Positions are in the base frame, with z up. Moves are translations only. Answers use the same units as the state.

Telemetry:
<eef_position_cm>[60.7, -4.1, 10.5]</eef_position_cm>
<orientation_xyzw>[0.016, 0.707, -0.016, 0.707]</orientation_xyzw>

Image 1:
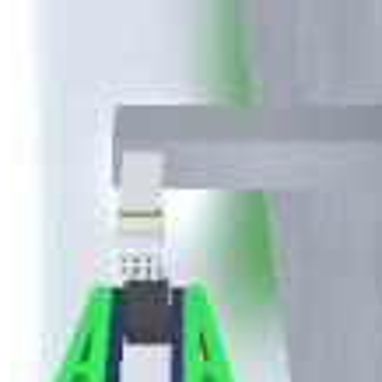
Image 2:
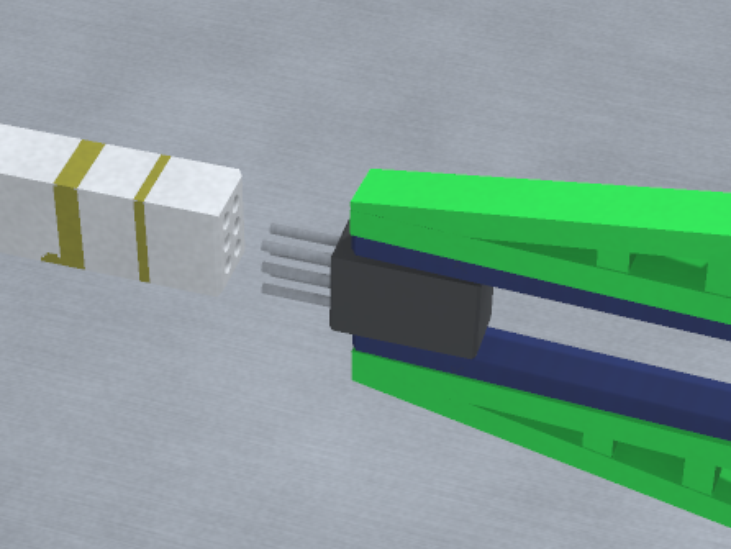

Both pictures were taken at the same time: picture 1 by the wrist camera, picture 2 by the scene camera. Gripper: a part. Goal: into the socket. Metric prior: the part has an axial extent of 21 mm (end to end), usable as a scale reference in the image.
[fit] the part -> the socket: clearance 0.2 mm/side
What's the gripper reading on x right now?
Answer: 60.7
